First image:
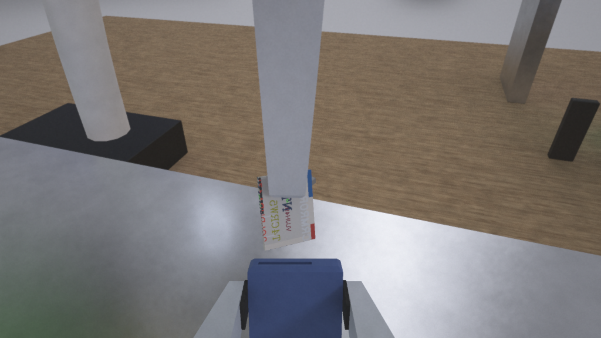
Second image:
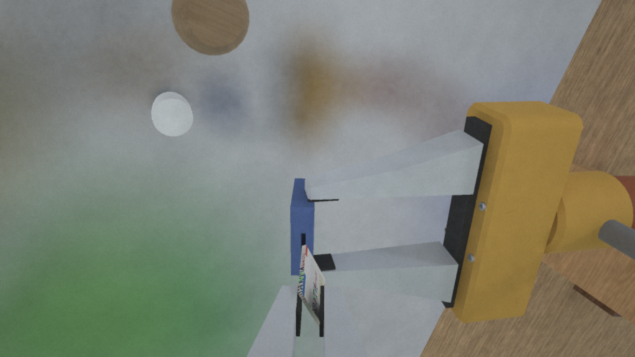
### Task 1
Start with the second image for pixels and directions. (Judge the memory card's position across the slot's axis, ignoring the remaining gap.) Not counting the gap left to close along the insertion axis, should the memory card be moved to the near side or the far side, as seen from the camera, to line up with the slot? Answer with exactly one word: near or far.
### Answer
far
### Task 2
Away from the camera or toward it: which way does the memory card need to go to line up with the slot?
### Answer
away
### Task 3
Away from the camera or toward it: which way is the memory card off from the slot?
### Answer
toward
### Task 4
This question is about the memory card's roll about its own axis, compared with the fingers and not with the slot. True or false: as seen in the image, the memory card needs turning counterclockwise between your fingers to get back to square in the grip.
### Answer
False
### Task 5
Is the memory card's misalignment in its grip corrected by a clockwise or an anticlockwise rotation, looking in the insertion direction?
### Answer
Clockwise
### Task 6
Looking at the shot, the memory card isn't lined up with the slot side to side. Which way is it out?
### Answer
Right
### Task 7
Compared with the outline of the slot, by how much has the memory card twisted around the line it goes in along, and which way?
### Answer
Anticlockwise, 25°.
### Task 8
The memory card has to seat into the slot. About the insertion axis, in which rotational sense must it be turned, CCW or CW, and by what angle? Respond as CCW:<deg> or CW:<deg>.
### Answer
CW:25
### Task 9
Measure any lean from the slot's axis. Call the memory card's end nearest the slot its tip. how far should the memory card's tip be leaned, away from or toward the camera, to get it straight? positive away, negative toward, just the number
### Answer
+4°
